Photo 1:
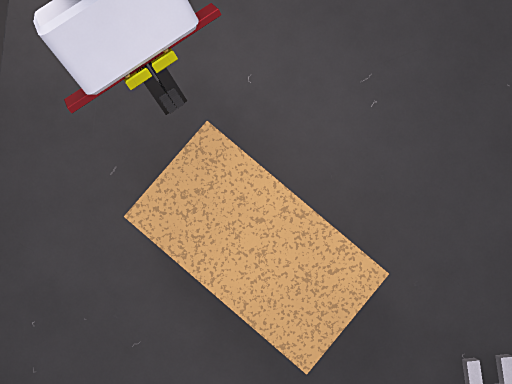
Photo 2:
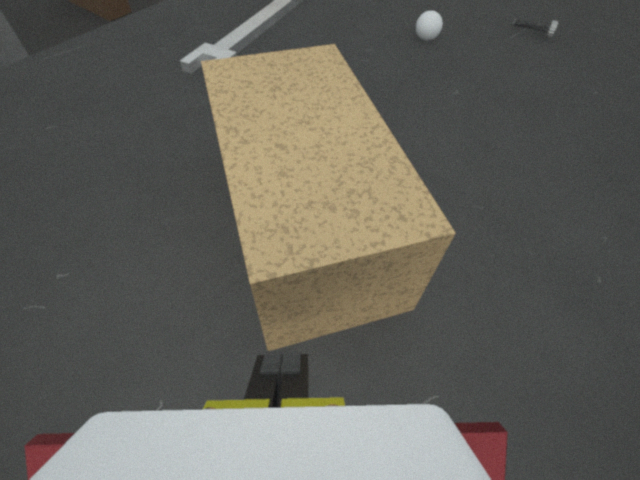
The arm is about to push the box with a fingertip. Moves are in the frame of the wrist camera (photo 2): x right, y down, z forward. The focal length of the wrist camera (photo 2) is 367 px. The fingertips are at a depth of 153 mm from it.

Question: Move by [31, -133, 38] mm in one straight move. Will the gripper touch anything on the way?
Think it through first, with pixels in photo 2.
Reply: Path of the gripper's tip: [283, 378] to [349, 95]
Height above the table: 63 mm to 110 mm
After 31 mm, a finger hits the box at [276, 281].
Answer: Yes

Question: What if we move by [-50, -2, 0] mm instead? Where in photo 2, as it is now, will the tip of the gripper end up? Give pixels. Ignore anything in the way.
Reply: [162, 374]

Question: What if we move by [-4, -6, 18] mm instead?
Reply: [278, 351]

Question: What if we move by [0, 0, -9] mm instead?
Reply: [281, 387]

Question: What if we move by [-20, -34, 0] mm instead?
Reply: [235, 296]

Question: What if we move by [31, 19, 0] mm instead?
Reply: [357, 423]

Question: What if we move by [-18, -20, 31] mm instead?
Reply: [252, 314]
